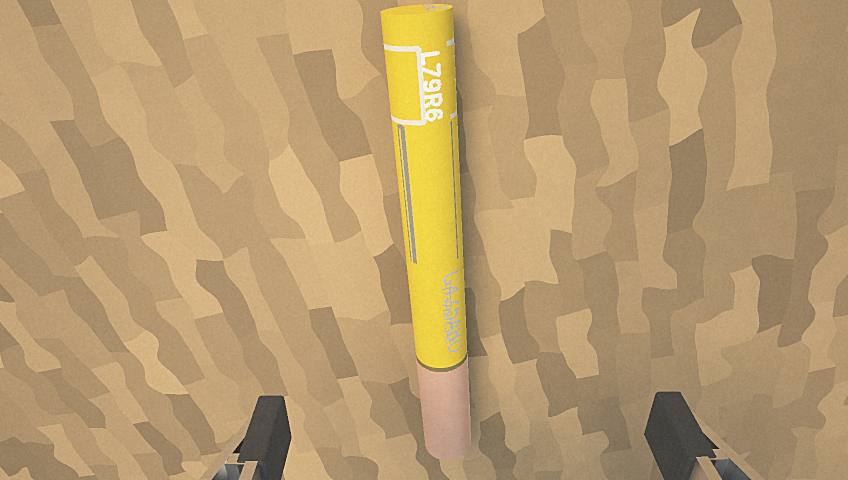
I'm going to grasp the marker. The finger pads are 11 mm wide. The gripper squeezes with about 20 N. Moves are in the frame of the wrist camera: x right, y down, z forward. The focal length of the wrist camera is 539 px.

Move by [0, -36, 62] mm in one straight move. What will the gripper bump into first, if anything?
The table
